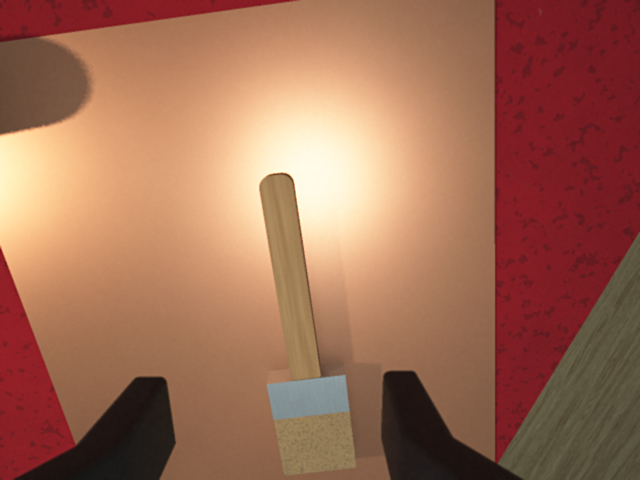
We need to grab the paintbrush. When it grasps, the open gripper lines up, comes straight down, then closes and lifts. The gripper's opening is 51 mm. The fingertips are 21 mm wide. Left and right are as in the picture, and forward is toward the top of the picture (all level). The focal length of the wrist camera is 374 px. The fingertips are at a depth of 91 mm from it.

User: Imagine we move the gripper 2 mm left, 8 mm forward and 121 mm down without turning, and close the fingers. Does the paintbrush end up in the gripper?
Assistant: Yes.

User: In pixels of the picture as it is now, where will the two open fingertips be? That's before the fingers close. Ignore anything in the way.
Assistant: (246, 242) and (339, 240)

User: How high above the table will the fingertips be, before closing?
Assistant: 8 mm

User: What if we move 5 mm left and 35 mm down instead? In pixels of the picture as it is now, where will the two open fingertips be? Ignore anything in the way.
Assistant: (194, 337) and (347, 333)

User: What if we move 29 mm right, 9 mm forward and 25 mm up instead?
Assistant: (283, 469) and (574, 461)

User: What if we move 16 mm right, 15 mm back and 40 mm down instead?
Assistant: (263, 367) and (405, 364)
